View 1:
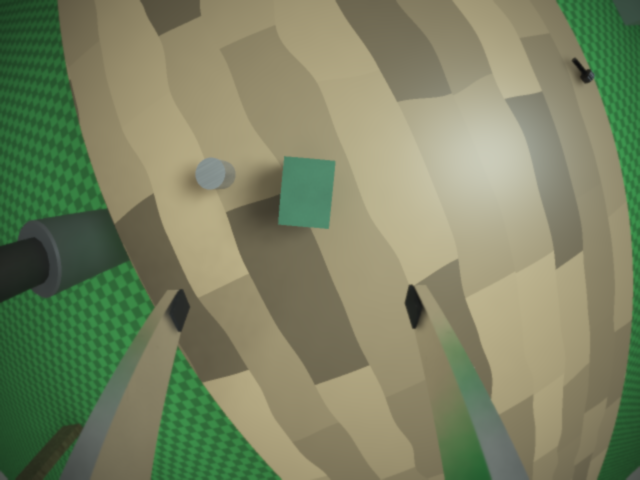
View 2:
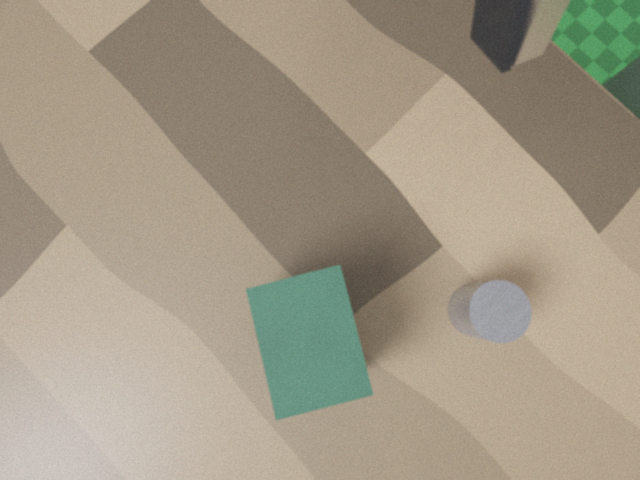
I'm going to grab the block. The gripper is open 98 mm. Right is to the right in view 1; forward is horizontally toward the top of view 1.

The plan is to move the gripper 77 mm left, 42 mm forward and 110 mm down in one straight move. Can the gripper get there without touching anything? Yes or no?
No

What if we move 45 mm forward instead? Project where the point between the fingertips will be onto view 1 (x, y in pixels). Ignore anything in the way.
[292, 191]

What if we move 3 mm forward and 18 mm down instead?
[296, 279]

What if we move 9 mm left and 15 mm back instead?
[274, 328]

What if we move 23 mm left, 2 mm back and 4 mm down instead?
[242, 298]
